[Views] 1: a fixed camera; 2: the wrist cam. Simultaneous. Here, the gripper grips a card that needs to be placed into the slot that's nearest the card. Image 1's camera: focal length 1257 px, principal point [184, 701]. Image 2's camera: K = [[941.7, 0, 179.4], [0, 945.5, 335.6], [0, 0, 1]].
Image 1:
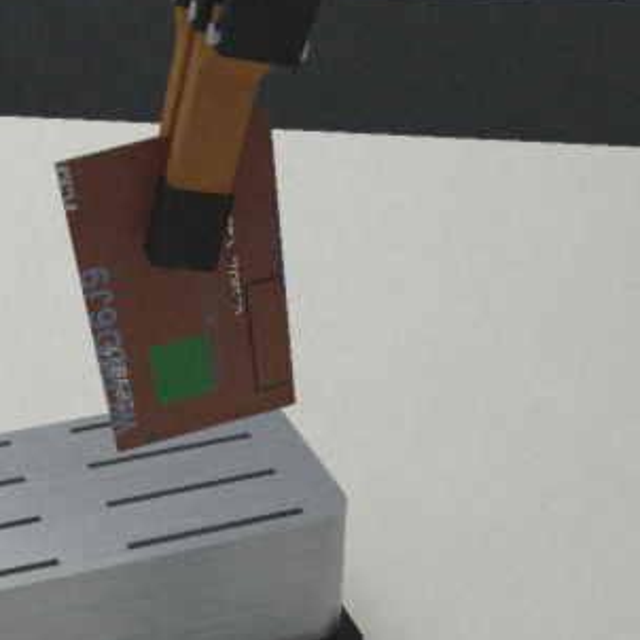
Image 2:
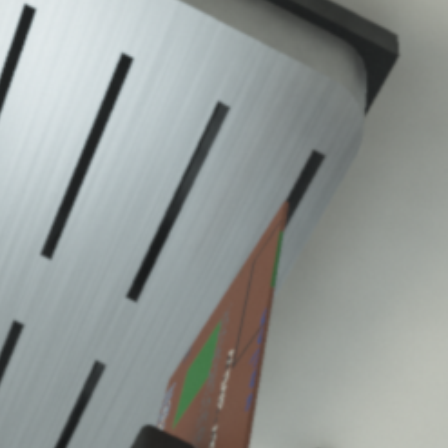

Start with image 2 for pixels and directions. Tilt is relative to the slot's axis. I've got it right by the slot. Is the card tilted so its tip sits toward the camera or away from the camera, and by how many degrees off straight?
Tip toward the camera, 8°

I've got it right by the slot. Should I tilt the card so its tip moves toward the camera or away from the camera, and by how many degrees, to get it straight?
Tip away from the camera, 8°

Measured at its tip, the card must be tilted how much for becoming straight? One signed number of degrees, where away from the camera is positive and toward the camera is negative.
+8°

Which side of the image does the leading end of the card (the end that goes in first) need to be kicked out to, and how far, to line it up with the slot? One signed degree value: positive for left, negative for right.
-3°

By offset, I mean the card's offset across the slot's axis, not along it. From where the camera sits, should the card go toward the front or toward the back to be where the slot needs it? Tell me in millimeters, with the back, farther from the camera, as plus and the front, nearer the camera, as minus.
+1 mm

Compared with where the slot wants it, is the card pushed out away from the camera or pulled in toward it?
Pulled in

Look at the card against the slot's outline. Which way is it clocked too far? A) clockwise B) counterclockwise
A

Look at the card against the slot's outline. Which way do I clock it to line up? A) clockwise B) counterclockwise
B

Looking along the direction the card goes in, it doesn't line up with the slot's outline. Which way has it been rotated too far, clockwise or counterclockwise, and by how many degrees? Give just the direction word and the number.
clockwise 3

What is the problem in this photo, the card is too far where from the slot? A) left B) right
A

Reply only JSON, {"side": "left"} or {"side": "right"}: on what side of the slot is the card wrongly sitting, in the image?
{"side": "left"}
